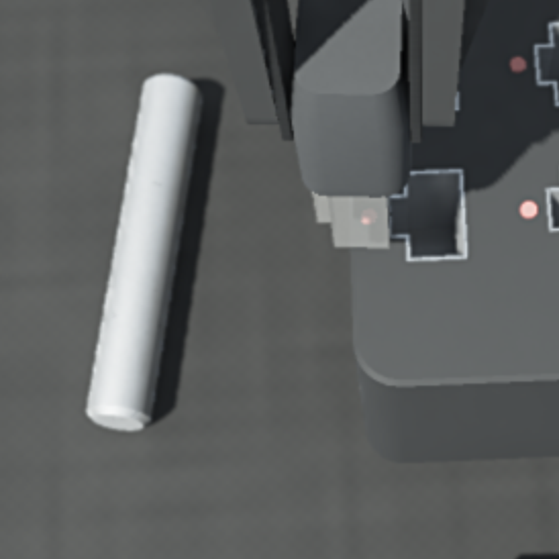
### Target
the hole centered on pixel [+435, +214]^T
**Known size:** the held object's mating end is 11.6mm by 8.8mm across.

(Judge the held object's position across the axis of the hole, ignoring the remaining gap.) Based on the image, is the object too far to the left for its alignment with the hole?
Yes

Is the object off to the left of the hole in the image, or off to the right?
It's off to the left.

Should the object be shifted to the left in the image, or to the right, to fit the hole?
It should be shifted to the right.

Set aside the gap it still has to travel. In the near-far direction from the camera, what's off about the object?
It's too near the camera.

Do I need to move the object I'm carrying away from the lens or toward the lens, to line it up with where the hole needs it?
I need to move it away from the lens.

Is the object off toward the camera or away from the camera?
toward the camera

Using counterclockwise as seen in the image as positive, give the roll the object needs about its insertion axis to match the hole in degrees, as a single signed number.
4
